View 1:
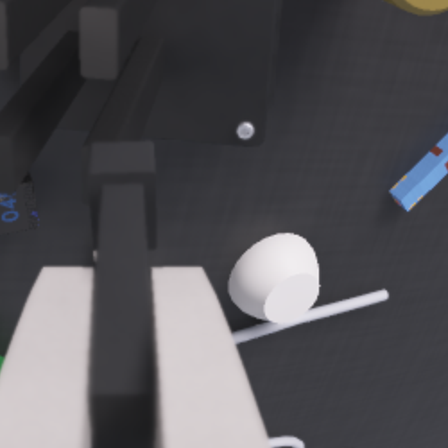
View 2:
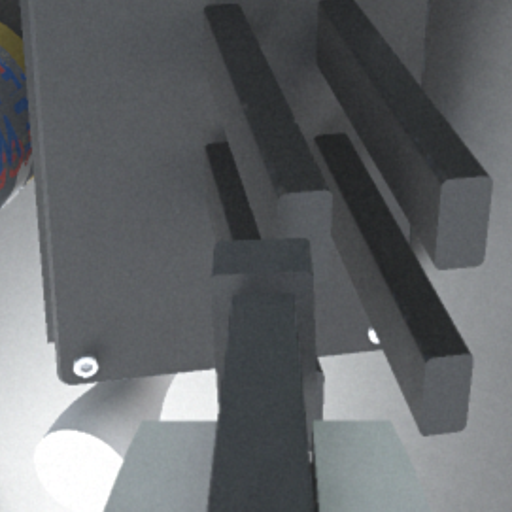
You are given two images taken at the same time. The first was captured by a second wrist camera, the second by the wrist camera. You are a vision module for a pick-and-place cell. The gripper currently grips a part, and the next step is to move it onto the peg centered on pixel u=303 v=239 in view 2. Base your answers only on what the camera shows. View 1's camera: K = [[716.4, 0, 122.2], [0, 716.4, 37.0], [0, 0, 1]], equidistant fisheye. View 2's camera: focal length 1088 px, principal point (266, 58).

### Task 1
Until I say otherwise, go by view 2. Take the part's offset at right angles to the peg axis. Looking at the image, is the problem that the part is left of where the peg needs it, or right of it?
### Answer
It's left of it.

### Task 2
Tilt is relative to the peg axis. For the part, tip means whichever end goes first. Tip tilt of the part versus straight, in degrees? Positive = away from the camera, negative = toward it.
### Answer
+11°

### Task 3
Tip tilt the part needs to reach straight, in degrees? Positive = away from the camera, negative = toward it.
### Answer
-11°

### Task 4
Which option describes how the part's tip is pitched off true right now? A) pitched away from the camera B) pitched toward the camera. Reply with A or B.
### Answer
A

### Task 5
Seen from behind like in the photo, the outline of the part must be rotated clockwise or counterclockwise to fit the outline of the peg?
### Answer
clockwise

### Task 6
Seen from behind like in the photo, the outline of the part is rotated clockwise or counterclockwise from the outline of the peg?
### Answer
counterclockwise

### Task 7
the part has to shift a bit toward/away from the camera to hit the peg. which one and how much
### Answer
toward, 2.0 mm

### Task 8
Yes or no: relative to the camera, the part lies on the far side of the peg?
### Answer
Yes

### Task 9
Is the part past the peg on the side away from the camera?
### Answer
Yes

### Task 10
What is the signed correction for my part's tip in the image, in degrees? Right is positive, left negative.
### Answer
-8°

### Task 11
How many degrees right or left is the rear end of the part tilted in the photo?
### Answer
8° left.

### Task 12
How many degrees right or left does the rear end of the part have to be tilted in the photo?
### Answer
8° right.

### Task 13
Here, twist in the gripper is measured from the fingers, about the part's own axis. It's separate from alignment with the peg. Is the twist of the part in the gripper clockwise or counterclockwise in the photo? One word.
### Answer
counterclockwise

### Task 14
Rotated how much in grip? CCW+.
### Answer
+2°
